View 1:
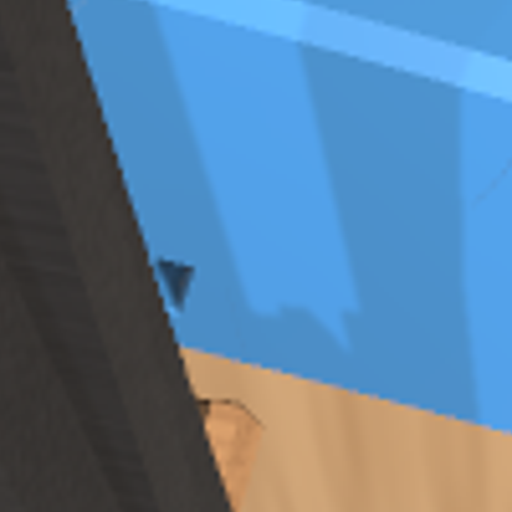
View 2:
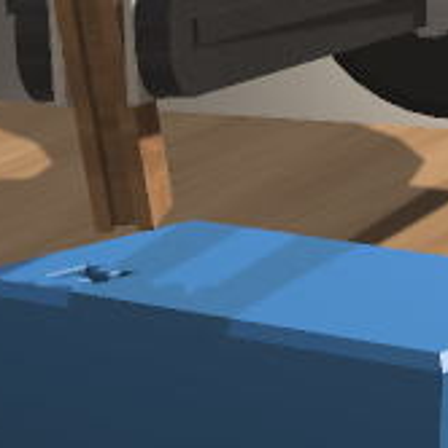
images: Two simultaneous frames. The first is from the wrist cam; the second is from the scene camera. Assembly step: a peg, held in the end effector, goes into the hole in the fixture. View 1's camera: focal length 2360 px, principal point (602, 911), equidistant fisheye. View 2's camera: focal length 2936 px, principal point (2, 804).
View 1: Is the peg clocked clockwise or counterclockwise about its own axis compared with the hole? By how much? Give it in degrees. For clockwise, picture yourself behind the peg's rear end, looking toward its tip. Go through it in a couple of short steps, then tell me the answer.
Across its tip, its midline runs from (154, 390) to (253, 413)
Matched to the hole, that would run from (153, 388) to (254, 415)
So it's rolled about 18° counterclockwise
Final answer: counterclockwise, 18°
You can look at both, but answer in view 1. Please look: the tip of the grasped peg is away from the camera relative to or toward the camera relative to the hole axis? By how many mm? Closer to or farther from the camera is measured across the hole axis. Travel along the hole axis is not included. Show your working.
View 1: tip at (204, 401), hole at (129, 277)
View 2: tip at (135, 220), hole at (91, 273)
Let g be the gap along the axis, d the offset away from view 1's camera, and s the offset to the right in view 1
s ≈ 7.2 mm
In view 1 it looks 7.0 mm out along the axis: 0.91 g + 0.42 d - 0.01 s = 7.0
In view 2 it looks 6.3 mm out along the axis: 0.98 g - 0.16 d - 0.12 s = 6.3
Solving: g = 7.4 mm, d = 0.7 mm
Final answer: away, 0.7 mm
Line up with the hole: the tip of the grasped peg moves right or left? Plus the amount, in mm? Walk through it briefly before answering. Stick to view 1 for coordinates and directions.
Tip at (204, 401), hole at (129, 277)
Gap along the axis ≈ 7.4 mm
Pushed straight in, it lands at (227, 306)
Its miss has a component of 102.7 px right
Scale that way ≈ 14.35 px/mm
Offset = 102.7 / 14.35 = 7.2 mm
Final answer: left, 7.2 mm
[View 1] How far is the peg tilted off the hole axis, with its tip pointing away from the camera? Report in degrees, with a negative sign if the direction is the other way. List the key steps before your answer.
If it were straight, the peg would be seen about 67° from end-on
It's seen about 82° from end-on
Its rear end leans 82 - 67 = 15° away from the camera, so its tip points toward the camera
Final answer: -15
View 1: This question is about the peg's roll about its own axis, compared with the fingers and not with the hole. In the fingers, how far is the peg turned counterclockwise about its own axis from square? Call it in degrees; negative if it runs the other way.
0
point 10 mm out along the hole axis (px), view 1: (94, 407)
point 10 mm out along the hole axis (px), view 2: (91, 190)
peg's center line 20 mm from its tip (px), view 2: (106, 57)
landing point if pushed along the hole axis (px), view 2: (134, 282)
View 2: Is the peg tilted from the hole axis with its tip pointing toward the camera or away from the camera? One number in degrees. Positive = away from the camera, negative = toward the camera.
11
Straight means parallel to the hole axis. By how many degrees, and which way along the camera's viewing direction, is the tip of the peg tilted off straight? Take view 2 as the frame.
11° away from the camera
